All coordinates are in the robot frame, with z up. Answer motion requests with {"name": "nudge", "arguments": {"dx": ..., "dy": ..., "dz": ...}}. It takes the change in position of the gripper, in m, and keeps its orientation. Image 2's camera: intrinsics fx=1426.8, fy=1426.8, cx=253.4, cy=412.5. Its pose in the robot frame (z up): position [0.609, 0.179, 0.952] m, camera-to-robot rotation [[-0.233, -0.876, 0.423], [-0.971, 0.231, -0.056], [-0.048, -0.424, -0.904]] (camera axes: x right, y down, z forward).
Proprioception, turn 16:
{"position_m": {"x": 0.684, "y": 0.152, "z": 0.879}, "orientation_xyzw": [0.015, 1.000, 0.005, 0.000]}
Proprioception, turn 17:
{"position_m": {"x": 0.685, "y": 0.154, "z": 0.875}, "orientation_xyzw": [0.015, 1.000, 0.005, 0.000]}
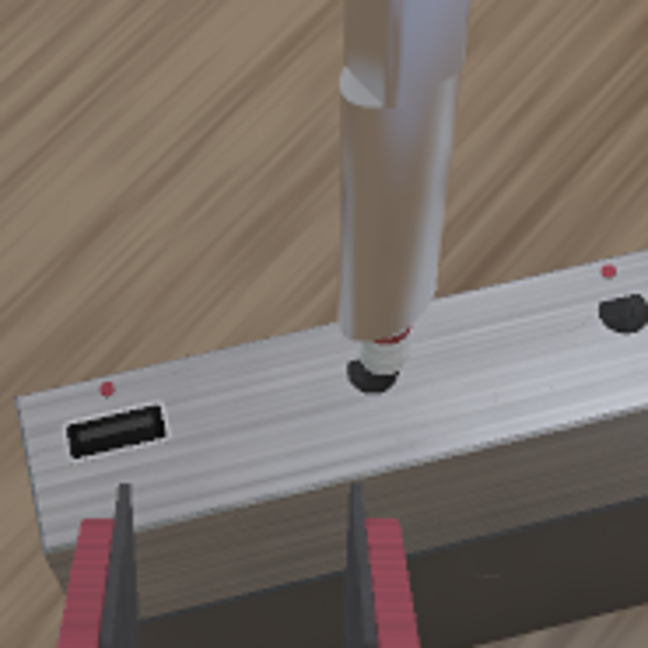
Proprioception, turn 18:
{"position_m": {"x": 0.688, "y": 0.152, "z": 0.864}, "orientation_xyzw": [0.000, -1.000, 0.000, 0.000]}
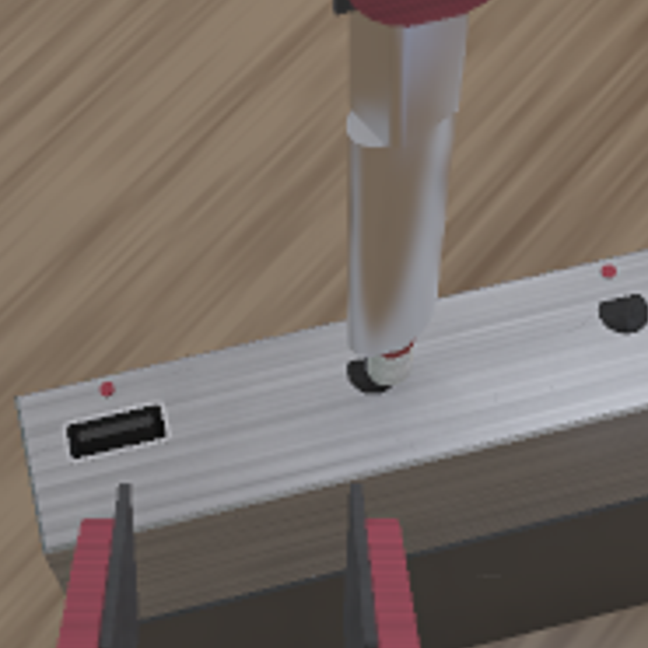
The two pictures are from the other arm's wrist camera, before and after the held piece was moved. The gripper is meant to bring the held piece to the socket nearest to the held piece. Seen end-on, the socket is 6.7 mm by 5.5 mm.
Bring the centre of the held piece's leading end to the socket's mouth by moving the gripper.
{"name": "nudge", "arguments": {"dx": 0.000, "dy": 0.002, "dz": 0.000}}
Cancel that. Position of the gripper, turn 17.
{"x": 0.685, "y": 0.154, "z": 0.875}
